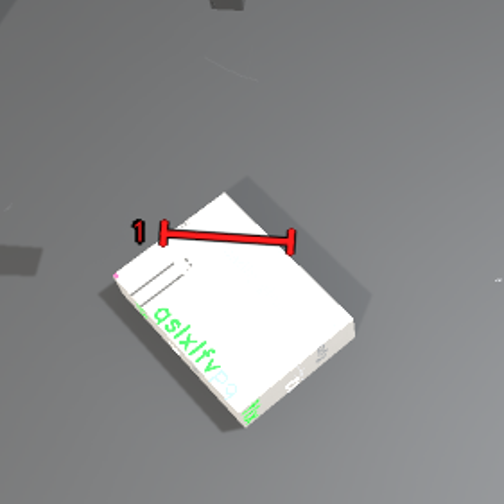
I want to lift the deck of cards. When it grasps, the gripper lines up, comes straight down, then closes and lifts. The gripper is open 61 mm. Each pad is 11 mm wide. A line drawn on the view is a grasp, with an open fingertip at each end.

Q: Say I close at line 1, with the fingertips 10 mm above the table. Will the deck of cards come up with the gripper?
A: No
